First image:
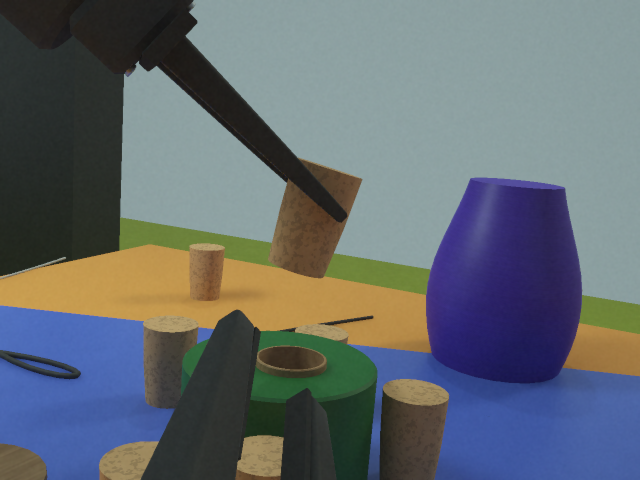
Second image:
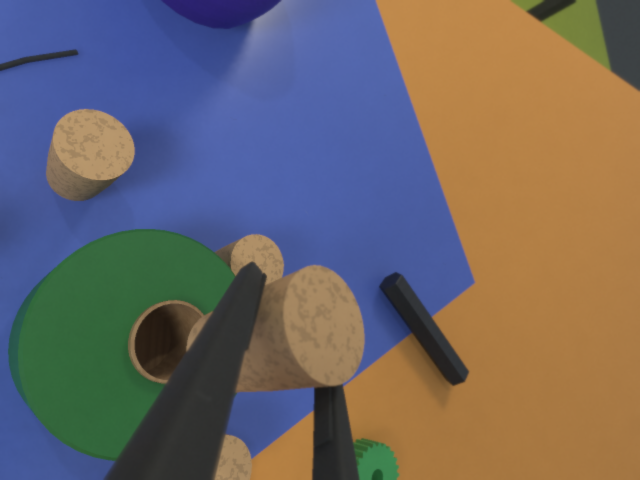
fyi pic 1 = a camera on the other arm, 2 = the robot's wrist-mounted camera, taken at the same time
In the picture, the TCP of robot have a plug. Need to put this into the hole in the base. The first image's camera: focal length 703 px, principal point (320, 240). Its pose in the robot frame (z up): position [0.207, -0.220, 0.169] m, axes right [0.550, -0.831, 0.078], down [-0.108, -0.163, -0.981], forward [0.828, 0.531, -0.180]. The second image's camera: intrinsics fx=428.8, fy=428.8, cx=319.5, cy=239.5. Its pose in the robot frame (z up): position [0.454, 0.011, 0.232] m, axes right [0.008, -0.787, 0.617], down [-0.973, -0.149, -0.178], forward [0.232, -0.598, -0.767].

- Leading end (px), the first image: (295, 267)
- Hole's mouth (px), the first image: (291, 357)
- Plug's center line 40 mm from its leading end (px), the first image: (324, 179)
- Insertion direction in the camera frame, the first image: [-0.08, 0.98, 0.18]
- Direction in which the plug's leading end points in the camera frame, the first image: [-0.31, 0.94, 0.12]
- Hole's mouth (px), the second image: (173, 341)
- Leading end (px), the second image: (221, 350)
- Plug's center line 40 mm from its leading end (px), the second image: (312, 326)
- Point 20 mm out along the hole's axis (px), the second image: (193, 341)
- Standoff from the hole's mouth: 41.7 mm
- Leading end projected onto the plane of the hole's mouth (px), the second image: (175, 348)
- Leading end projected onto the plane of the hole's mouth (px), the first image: (289, 359)
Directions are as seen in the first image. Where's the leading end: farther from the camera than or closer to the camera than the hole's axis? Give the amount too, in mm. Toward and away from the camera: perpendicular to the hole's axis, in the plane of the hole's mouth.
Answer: Closer, 2.9 mm
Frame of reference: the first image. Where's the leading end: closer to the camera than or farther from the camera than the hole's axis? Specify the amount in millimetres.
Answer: Closer, 2.9 mm
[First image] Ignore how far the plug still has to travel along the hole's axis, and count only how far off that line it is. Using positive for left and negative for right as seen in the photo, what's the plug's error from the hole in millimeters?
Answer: +0.9 mm
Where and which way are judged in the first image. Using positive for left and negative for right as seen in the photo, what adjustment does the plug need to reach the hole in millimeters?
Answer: -0.9 mm
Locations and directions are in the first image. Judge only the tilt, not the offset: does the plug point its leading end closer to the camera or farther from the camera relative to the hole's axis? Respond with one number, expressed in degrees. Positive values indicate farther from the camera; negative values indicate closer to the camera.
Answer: -3
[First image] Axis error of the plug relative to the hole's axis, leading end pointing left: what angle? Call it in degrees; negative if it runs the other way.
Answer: 14
